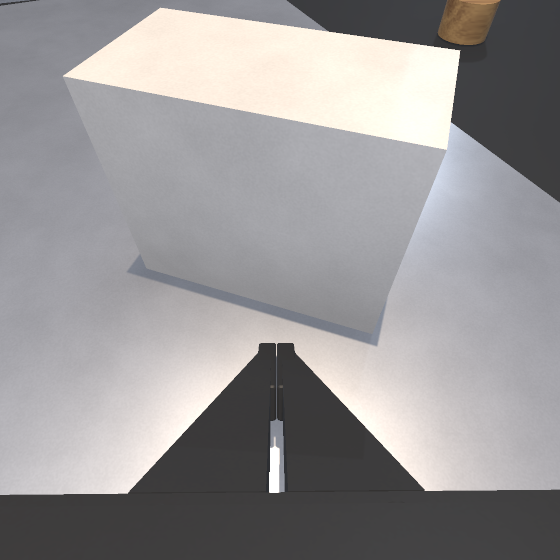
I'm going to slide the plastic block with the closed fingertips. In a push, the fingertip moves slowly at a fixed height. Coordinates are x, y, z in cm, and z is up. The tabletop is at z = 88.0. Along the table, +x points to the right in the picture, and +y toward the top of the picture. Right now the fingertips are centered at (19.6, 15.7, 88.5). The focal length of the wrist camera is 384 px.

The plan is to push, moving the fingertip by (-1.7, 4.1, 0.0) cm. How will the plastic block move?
It slides, and turns clockwise by about 15° (seen from above).
